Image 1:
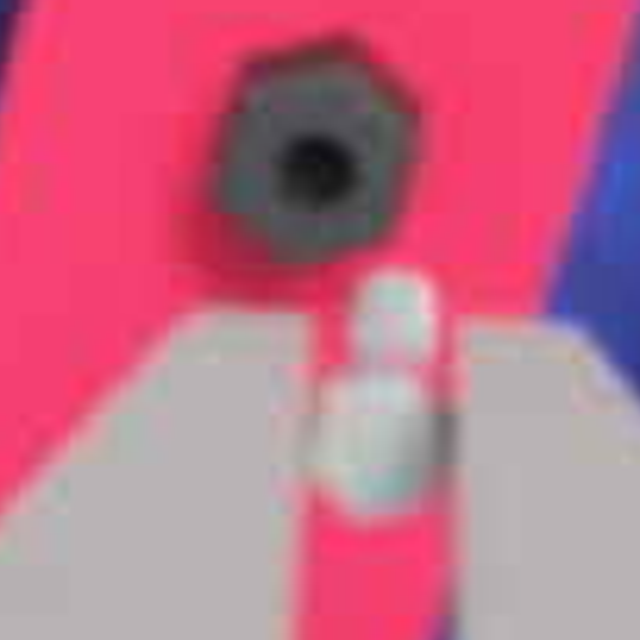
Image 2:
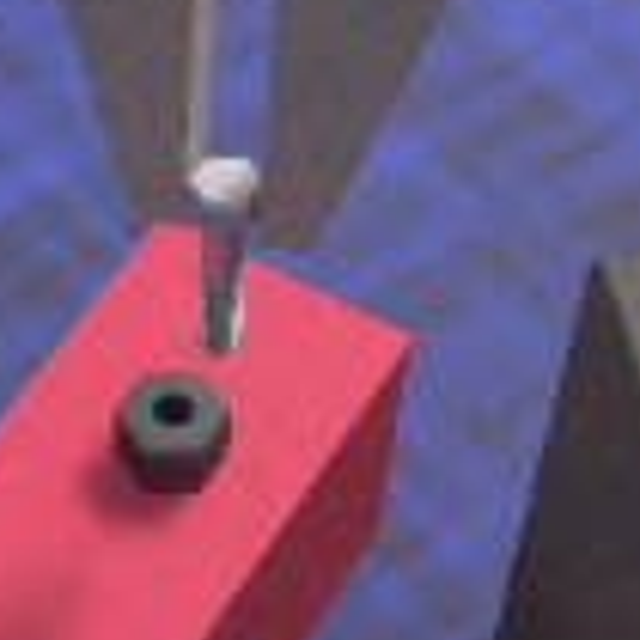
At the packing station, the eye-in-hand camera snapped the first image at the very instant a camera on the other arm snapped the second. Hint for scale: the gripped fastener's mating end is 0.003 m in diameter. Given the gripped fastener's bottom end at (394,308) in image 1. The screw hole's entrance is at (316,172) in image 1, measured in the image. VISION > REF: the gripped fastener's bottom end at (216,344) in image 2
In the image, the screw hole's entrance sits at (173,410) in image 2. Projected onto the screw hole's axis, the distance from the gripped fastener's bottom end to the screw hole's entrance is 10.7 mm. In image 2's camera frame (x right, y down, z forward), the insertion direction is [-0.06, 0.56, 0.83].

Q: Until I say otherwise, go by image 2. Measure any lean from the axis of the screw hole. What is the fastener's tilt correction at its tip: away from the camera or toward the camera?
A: The tip needs 3° away from the camera.
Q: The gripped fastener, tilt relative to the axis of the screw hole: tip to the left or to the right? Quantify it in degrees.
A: 1° right
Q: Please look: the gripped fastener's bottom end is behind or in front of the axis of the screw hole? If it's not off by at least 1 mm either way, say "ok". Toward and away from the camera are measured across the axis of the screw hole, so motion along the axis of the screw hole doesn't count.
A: in front
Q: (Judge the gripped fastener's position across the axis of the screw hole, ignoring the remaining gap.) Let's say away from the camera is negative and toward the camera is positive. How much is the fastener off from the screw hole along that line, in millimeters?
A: +2 mm
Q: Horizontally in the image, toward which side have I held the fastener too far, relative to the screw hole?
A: The right.
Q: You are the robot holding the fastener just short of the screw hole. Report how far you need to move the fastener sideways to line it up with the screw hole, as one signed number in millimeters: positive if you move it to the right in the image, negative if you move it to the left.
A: -3 mm
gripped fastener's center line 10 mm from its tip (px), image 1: (384,396)
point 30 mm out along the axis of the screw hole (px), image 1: (292,474)
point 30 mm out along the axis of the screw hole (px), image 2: (190,129)
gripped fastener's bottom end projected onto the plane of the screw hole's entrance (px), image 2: (209,435)
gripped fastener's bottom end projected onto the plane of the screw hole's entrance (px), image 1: (396,210)
